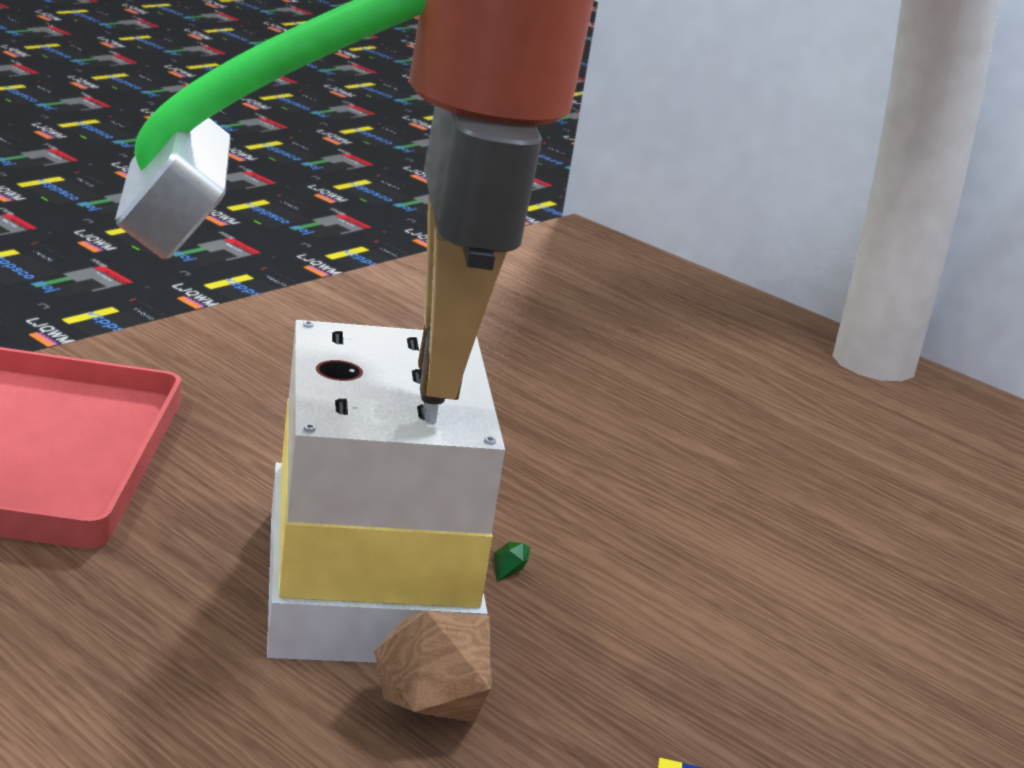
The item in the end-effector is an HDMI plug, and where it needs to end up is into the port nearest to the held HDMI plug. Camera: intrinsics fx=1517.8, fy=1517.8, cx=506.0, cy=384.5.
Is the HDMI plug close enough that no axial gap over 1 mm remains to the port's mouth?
Yes
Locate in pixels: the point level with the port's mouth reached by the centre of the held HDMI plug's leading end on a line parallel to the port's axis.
(429, 416)
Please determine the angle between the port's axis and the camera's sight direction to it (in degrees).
63
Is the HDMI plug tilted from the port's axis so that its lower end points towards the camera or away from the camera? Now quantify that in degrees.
2° towards
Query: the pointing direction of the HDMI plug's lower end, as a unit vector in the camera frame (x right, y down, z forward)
[-0.14, 0.91, 0.40]
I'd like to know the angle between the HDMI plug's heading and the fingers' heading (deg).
3
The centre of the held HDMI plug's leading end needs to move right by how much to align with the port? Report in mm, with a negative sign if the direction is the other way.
-2.5
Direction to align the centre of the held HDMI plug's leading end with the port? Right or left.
Left
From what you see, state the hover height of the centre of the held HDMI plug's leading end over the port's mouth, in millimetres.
0.3
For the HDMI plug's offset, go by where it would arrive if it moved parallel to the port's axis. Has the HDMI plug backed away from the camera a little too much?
No
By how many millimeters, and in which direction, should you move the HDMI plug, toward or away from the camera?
3.2 mm away from the camera
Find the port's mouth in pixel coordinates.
(423, 412)
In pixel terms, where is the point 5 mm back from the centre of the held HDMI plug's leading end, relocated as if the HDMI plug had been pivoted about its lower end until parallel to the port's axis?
(430, 404)
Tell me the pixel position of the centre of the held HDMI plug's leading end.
(429, 415)
